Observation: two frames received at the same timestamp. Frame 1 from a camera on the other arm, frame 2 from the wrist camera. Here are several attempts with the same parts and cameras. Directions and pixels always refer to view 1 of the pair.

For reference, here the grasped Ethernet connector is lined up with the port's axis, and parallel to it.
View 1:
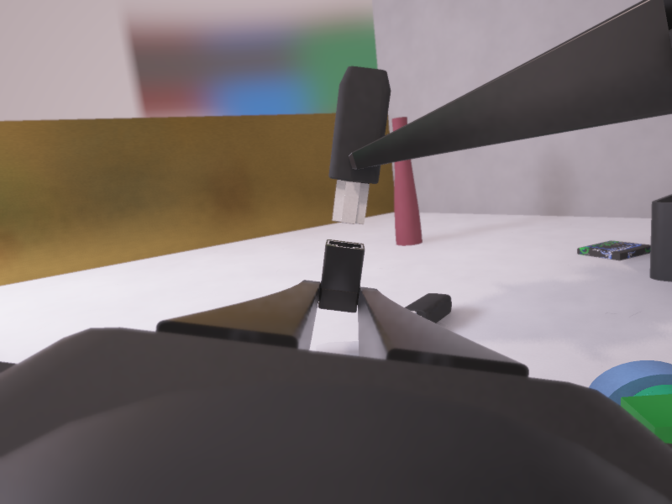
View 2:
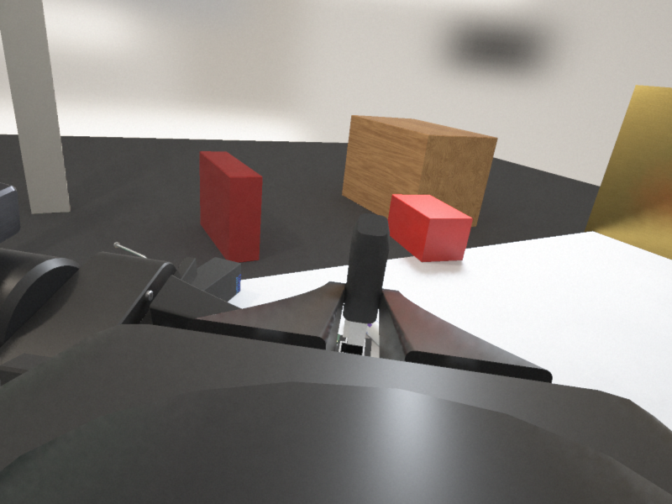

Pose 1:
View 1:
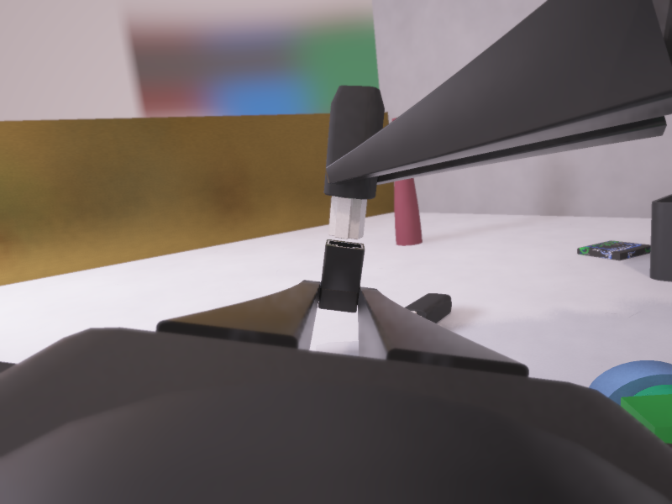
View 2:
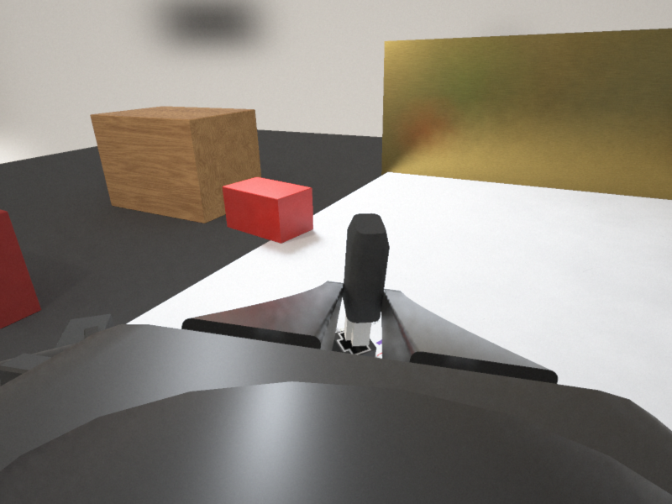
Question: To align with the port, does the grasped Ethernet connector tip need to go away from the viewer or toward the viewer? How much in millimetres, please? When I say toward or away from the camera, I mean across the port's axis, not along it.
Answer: Toward, 2 mm
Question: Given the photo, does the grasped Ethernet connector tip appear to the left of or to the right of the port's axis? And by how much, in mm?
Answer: 0 mm
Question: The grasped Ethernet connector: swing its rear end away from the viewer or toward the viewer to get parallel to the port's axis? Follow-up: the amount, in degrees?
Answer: Away, 1°
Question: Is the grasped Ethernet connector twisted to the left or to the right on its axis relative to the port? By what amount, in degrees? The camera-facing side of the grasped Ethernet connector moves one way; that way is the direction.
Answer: Left, 19°
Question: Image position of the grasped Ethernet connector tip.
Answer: [346, 236]
